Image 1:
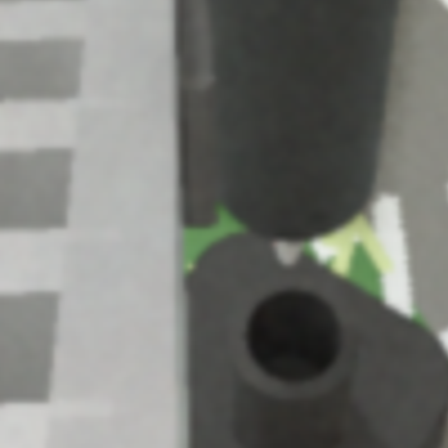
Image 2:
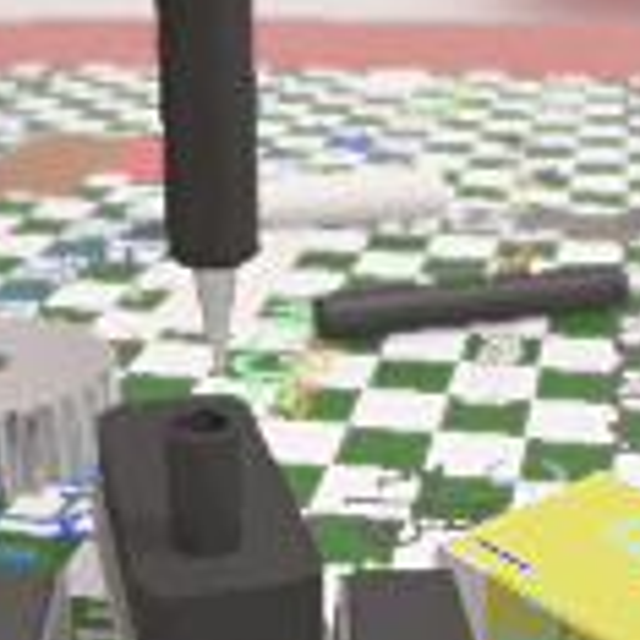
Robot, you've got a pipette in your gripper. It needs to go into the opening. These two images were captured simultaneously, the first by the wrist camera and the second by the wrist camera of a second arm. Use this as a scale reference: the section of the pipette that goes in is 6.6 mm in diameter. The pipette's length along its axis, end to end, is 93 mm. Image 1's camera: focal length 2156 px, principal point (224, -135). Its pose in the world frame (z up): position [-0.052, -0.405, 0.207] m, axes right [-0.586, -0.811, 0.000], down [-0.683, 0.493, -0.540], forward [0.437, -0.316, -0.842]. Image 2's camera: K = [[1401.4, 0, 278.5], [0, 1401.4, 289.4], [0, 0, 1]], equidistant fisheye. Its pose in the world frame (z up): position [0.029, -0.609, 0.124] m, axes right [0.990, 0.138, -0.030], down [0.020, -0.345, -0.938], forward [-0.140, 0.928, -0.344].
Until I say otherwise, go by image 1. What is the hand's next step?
Shift the pipette 0.9 mm to the right and 3.3 mm toward the viewer. Then push it straight in.
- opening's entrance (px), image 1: (293, 335)
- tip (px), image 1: (288, 255)
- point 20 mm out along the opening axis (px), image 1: (301, 235)
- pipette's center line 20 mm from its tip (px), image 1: (294, 142)
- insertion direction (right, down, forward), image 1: [0.00, 0.54, 0.84]
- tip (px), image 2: (219, 372)
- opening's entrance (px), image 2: (201, 423)
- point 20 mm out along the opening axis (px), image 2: (193, 280)
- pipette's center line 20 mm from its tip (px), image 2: (212, 223)
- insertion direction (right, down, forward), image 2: [0.03, 0.94, 0.34]
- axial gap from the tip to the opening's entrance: 8.1 mm
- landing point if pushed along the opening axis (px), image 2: (222, 428)
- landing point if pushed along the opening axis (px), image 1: (285, 295)
